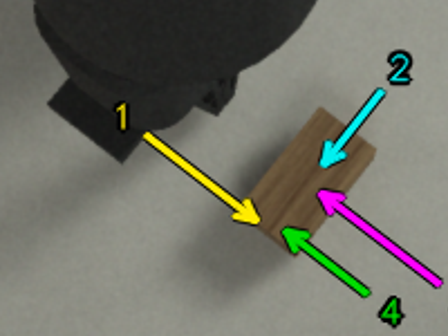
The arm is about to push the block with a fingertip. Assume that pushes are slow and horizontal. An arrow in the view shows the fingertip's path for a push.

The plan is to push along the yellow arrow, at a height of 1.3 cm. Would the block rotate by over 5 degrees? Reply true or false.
true
